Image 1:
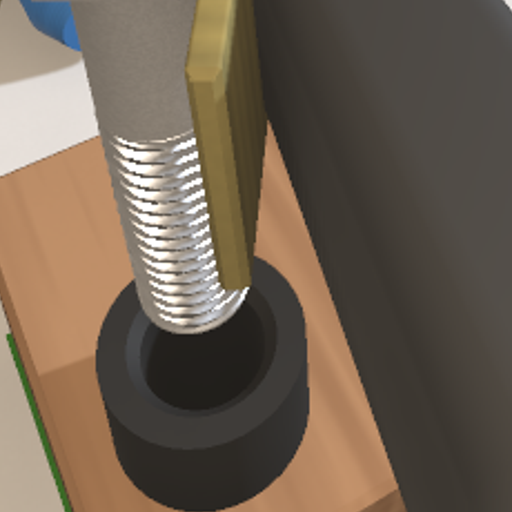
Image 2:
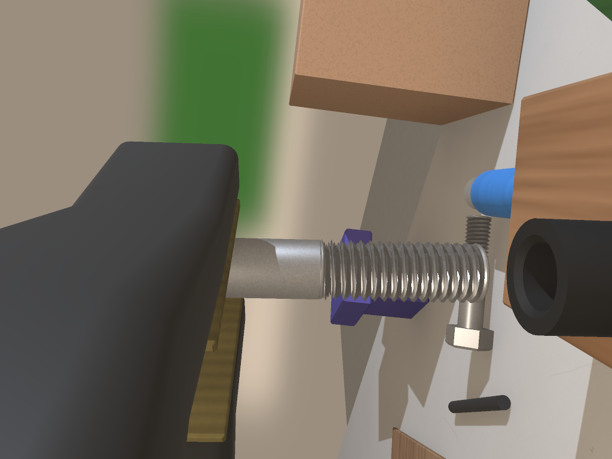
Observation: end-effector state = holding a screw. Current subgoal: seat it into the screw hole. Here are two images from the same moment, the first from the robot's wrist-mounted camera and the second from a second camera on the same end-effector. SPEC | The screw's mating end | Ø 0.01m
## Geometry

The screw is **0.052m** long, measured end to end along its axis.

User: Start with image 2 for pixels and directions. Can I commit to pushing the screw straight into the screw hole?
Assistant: Yes. It's lined up and straight, so guide it straight in.
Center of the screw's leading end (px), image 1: (195, 283)
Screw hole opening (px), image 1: (202, 341)
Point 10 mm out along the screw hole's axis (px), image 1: (193, 282)
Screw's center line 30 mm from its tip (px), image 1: (153, 56)
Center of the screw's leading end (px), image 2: (478, 273)
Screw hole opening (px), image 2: (533, 276)
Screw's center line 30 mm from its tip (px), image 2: (296, 269)
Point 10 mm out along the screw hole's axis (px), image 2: (474, 274)
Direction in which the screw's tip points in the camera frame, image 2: [1.00, 0.02, 0.04]
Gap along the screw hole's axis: 9.2 mm
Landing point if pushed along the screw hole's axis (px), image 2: (532, 274)
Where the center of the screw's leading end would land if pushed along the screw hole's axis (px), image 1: (202, 337)
